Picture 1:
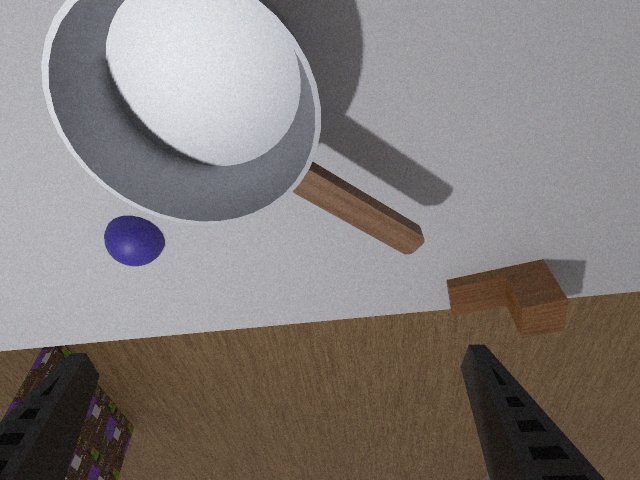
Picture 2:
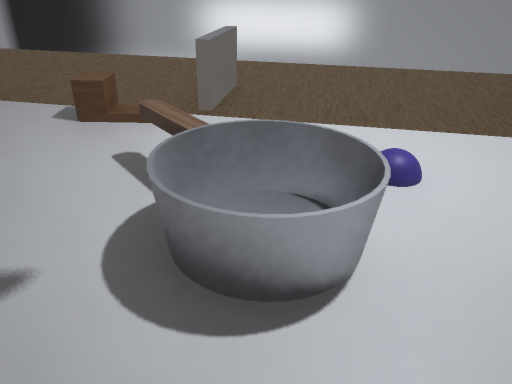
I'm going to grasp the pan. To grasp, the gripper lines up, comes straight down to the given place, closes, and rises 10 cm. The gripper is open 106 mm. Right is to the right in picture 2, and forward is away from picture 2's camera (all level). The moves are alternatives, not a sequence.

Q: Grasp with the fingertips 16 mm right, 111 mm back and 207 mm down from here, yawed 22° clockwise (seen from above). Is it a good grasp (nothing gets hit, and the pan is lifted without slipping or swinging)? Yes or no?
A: No

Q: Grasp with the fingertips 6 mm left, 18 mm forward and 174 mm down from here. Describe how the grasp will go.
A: The fingers miss it, and close on air.

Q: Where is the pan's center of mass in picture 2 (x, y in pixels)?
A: [261, 205]
